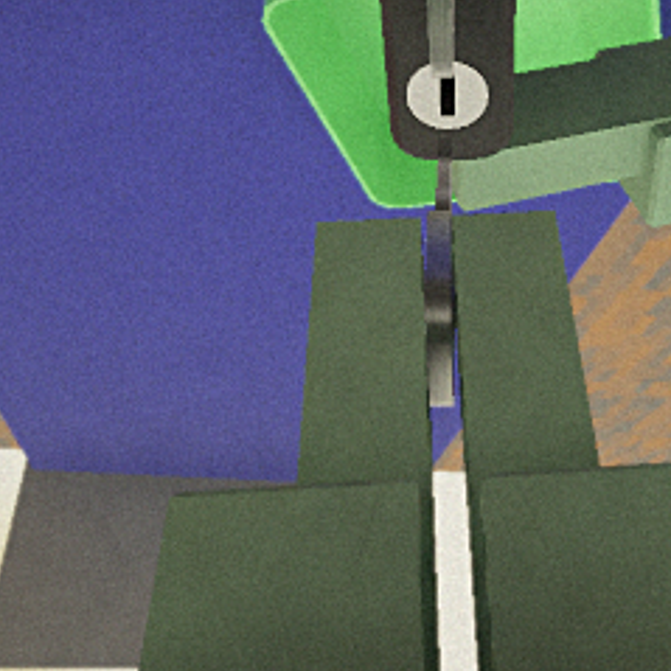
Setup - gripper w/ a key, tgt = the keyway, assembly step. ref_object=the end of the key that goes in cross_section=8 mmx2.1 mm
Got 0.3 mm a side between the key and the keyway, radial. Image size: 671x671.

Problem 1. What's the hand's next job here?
It's lined up and straight, so push it straight in.
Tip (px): [445, 140]
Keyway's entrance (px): [447, 95]
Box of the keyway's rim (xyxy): [438, 74, 455, 116]
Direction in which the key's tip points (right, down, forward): [0.00, -0.64, 0.77]
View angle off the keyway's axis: 34.4°
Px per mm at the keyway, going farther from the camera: 4.8
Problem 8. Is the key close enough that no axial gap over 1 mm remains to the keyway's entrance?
No
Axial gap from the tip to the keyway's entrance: 12.8 mm
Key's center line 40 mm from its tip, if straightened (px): [440, 330]
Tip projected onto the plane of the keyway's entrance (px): [446, 95]
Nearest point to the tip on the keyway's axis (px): [446, 140]
